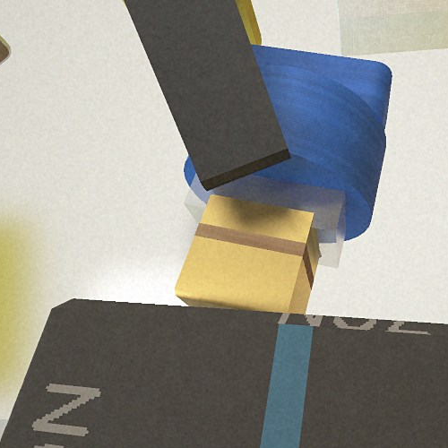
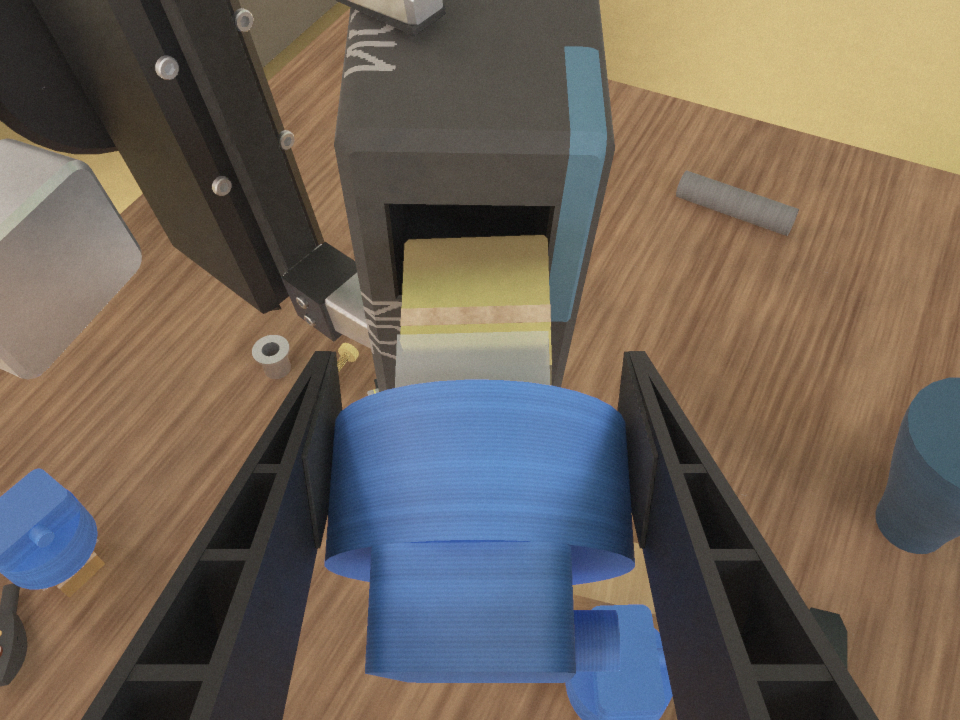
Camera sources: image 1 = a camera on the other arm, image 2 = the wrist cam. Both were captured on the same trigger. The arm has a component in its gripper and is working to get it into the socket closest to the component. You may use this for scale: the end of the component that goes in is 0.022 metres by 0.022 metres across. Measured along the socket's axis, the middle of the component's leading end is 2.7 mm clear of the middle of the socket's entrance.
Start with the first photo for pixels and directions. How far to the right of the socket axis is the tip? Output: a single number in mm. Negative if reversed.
0.8
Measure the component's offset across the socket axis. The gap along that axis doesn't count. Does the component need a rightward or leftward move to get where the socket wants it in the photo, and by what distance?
Leftward, 0.8 mm
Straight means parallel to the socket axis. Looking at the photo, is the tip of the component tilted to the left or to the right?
To the left.
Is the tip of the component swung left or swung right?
It's swung left.
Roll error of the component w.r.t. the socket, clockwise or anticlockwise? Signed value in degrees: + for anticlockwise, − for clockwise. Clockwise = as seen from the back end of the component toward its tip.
5
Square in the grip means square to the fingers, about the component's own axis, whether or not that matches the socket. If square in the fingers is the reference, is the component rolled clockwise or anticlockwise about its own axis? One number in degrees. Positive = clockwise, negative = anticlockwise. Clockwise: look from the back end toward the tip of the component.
-4
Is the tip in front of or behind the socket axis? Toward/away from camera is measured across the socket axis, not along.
Behind
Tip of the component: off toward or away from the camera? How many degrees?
Away, 2°
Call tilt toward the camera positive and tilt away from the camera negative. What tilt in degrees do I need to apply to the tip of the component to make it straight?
+2°
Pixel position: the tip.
(241, 320)
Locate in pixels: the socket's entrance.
(234, 331)
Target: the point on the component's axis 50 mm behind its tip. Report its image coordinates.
(300, 128)
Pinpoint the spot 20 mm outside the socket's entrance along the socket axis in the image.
(252, 240)
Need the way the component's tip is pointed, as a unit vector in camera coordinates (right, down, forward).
[-0.22, 0.89, -0.41]
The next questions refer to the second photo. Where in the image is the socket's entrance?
(468, 256)
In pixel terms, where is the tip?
(480, 270)
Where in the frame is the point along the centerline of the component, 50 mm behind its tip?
(479, 578)
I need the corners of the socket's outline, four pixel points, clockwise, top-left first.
(388, 206), (550, 208), (537, 299), (398, 297)
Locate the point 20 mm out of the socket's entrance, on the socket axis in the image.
(467, 360)
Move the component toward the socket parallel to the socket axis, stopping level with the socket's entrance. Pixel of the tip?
(480, 257)
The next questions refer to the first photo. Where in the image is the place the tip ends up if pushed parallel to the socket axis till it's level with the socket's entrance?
(238, 333)
